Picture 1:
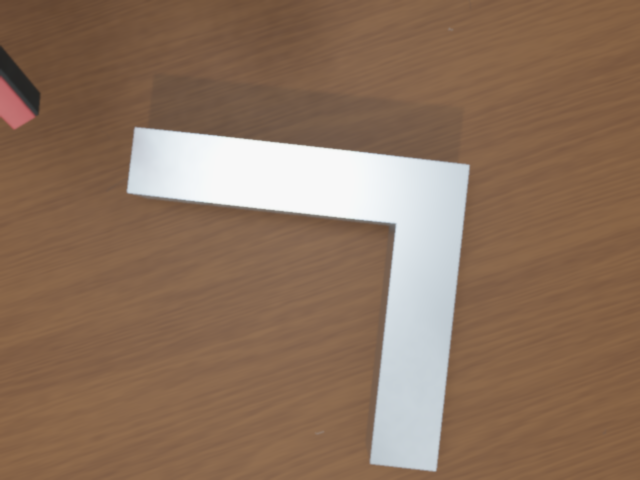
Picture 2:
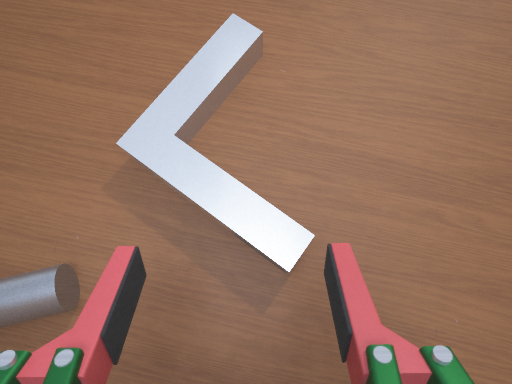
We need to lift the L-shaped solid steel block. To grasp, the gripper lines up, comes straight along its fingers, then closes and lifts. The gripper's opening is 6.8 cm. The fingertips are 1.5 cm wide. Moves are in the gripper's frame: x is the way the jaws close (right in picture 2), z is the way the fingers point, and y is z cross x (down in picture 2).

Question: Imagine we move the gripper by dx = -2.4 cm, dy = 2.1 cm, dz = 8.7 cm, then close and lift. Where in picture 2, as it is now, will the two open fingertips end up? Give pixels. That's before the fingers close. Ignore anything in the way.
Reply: [148, 181] and [260, 179]

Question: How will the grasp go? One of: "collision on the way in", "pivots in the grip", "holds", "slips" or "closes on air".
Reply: collision on the way in

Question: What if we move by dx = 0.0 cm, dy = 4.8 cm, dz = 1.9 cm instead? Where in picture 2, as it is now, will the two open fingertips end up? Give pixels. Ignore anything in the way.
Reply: [172, 300] and [310, 298]

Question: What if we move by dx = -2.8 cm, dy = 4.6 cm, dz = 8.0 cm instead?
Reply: [146, 220] and [253, 218]
